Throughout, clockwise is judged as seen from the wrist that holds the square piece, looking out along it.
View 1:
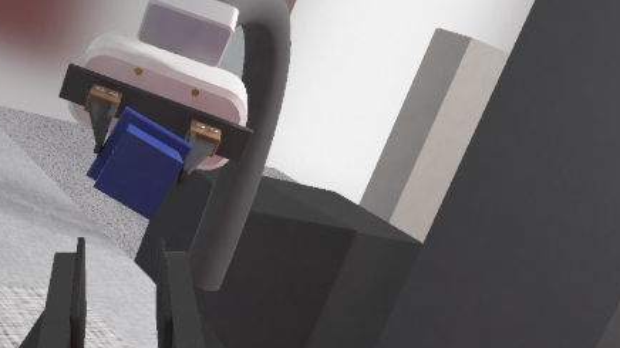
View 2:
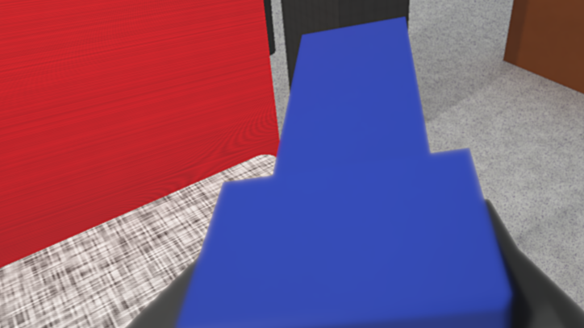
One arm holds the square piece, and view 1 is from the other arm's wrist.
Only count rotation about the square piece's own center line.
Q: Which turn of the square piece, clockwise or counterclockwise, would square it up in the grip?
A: clockwise
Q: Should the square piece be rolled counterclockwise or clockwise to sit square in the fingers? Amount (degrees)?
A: clockwise, 10°
